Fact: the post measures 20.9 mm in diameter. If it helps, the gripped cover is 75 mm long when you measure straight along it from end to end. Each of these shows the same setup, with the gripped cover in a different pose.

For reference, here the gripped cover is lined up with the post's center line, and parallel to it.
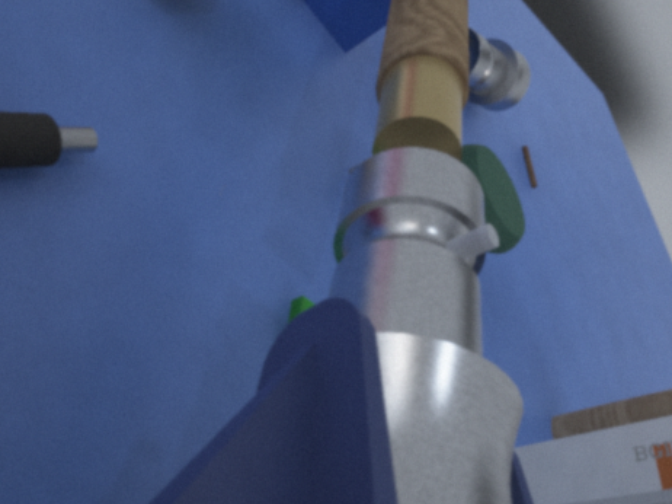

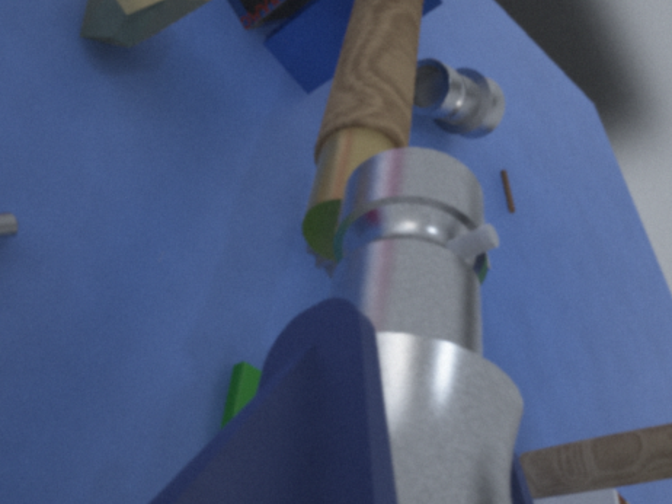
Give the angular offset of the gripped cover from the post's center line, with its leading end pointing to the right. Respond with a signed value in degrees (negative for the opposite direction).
0.0
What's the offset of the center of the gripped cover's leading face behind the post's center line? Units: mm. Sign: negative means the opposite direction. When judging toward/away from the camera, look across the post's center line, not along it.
-12.2
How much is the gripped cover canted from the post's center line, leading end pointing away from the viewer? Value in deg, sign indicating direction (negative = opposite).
0.0
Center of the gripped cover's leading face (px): [412, 204]
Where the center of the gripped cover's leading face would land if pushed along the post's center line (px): [412, 201]
